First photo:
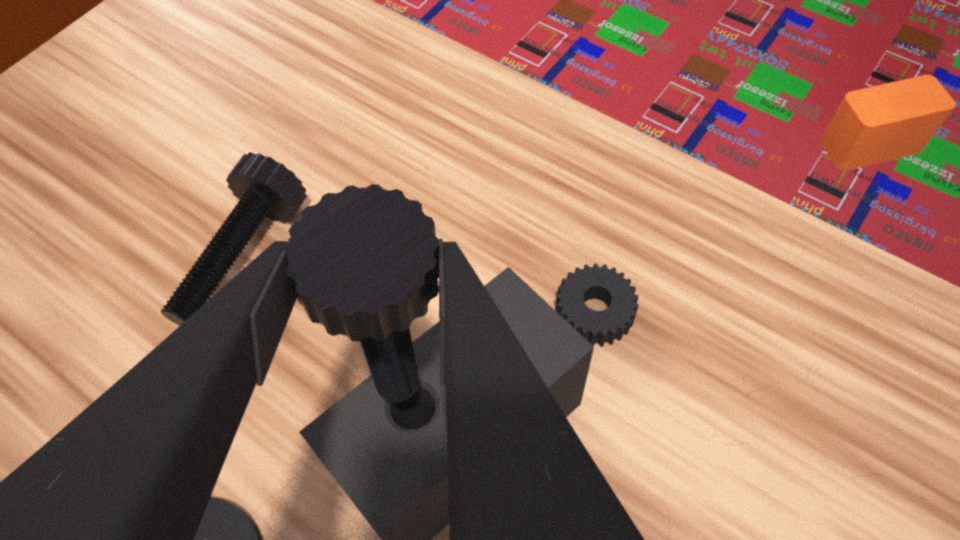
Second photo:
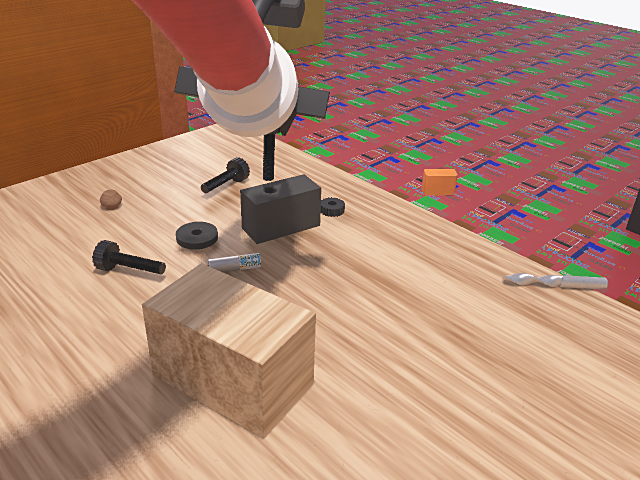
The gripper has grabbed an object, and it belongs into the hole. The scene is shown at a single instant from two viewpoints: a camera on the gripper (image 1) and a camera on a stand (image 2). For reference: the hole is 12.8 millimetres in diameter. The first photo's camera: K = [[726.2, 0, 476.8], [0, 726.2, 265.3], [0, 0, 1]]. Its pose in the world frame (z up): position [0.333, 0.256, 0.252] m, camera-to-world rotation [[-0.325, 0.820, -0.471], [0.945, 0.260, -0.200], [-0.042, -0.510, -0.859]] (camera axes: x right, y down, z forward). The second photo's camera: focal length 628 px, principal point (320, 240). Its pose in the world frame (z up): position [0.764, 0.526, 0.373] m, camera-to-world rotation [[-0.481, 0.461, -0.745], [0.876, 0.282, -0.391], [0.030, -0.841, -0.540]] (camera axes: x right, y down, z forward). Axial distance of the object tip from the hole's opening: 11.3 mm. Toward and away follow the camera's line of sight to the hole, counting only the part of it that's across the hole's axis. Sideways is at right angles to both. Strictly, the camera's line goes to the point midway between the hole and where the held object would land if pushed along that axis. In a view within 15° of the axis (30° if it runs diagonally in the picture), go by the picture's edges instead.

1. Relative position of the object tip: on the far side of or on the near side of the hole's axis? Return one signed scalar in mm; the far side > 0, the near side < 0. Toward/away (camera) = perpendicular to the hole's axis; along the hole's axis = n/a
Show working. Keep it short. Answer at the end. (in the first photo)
The first photo: tip at (397, 381), hole at (412, 405)
The second photo: tip at (268, 178), hole at (270, 189)
Let g be the gap along the axis, d the offset away from the first photo's camera, and s the offset to the right in the first photo
s ≈ -1.6 mm
In the first photo it looks 7.2 mm out along the axis: 0.36 g + 0.93 d + 0.01 s = 7.2
In the second photo it looks 11.5 mm out along the axis: 0.88 g + 0.47 d + 0.06 s = 11.5
Solving: g = 11.4 mm, d = 3.4 mm
=> 3.4

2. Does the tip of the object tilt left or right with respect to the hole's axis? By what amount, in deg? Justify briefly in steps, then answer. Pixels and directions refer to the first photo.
Tip at (397, 381)
50 mm back along its center line: (372, 290)
If it were straight, that would be at (363, 290)
The difference has a component of 8.6 px right
At about 4.94 px/mm, that's 8.6 / 4.94 = 1.7 mm
Its upper end leans asin(1.7 / 50) = 2° that way, so its tip points left
=> Left, 2°
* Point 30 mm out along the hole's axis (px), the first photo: (397, 362)
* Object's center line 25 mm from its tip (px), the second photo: (268, 156)
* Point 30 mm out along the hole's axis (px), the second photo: (270, 163)
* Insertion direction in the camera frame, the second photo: [-0.03, 0.84, 0.54]
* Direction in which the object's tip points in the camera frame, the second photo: [-0.07, 0.84, 0.54]
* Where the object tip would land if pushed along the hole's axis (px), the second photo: (268, 188)
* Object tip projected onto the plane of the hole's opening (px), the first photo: (402, 396)

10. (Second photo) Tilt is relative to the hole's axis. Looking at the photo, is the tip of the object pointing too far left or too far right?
It's pointing too far left.

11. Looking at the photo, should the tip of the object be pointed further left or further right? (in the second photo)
It should be pointed further right.
